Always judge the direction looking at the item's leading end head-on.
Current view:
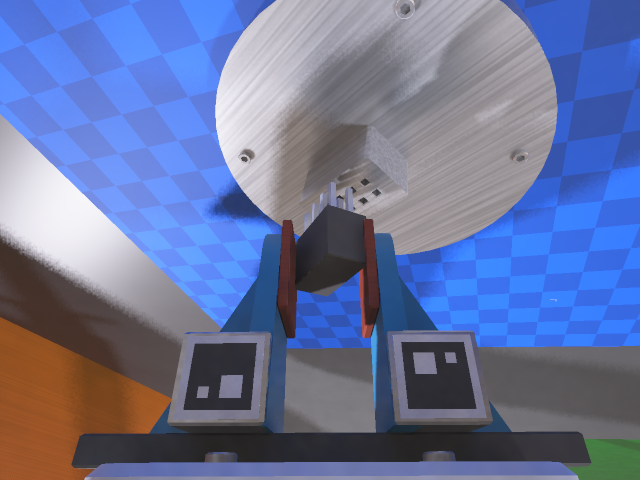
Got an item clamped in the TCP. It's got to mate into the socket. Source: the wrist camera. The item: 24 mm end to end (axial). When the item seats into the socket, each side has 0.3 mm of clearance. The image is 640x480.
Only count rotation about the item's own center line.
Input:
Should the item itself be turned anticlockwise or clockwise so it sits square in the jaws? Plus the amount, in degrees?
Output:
Clockwise, 27.6°
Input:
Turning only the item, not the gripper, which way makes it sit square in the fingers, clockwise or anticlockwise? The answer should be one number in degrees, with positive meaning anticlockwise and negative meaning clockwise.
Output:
-27.6
